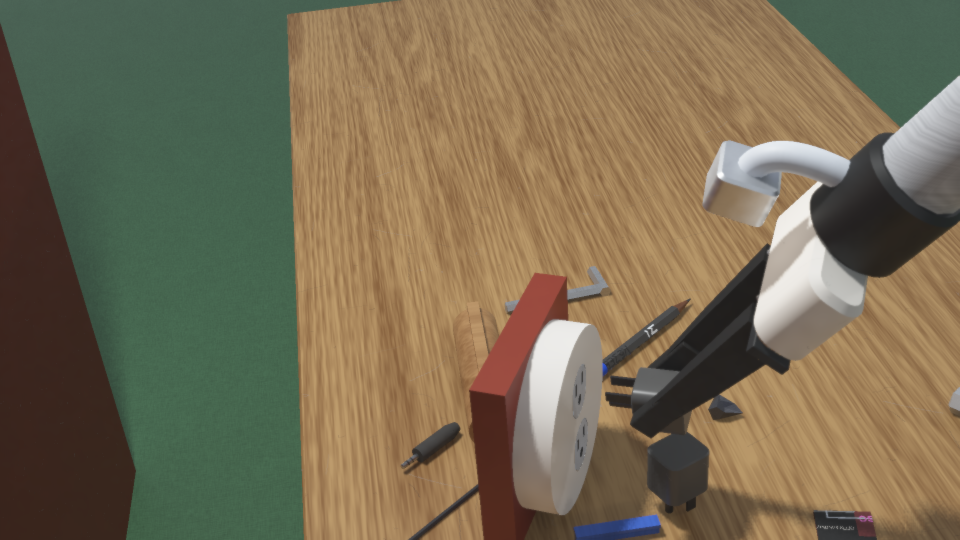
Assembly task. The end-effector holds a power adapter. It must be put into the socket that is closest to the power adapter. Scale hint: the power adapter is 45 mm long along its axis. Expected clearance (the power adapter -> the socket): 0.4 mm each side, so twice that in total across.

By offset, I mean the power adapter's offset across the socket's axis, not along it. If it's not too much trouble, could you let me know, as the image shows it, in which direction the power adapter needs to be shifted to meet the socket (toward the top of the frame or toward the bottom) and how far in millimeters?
Toward the bottom of the frame, 1 mm
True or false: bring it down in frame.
True
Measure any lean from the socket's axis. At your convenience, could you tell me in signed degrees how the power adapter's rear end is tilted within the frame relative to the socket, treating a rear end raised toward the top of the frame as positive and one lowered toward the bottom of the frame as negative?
+2°
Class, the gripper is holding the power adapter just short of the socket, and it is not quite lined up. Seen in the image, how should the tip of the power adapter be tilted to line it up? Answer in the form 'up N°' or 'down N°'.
up 2°
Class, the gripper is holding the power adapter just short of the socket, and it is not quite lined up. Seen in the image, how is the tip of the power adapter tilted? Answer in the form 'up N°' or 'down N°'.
down 2°
